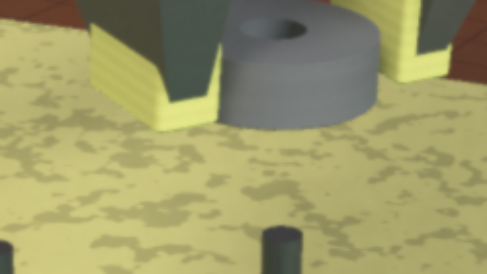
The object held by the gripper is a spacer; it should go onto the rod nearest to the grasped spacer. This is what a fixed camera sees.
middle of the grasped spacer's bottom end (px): (271, 92)
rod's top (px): (282, 233)
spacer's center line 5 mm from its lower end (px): (272, 60)
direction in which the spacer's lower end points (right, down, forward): [-0.09, 0.92, 0.39]
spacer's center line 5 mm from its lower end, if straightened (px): (272, 60)
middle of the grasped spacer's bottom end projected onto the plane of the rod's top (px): (268, 222)
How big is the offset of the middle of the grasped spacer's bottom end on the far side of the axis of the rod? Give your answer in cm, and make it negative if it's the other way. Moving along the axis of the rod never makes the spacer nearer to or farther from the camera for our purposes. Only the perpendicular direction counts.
0.40
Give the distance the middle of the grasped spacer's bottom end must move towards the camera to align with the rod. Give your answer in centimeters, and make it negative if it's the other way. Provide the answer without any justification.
0.40
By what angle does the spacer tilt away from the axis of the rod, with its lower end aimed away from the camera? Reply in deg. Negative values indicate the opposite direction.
0
